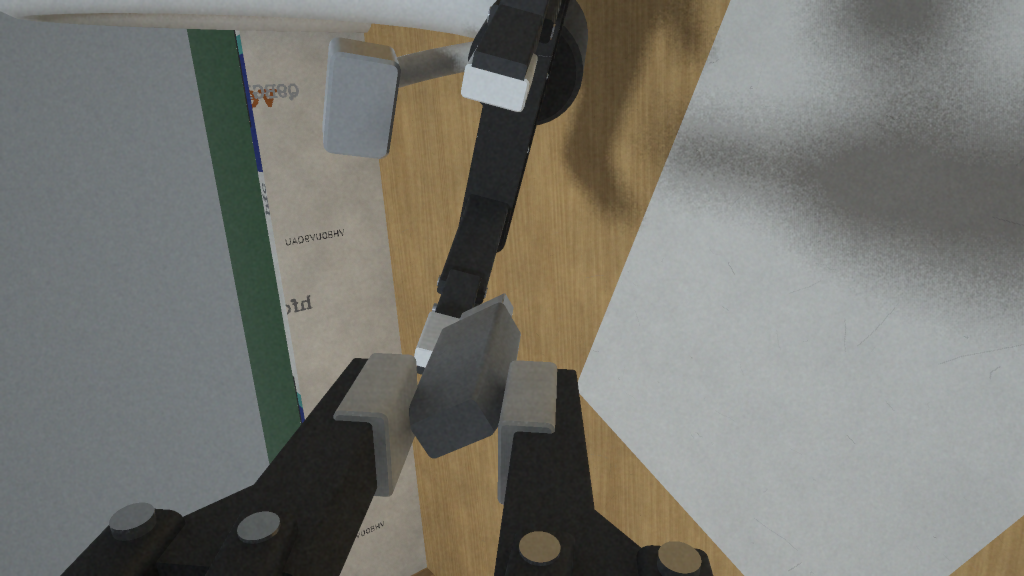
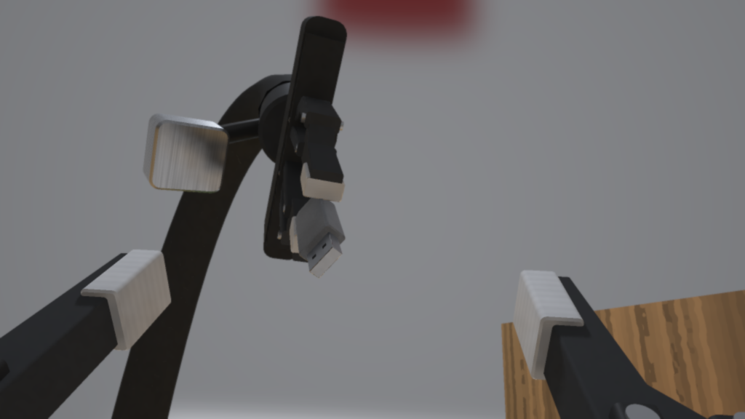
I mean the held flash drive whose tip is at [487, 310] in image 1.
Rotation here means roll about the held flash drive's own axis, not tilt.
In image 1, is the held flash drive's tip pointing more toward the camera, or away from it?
away
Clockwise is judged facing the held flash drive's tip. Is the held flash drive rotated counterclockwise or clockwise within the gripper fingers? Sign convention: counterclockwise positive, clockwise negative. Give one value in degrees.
-29.3
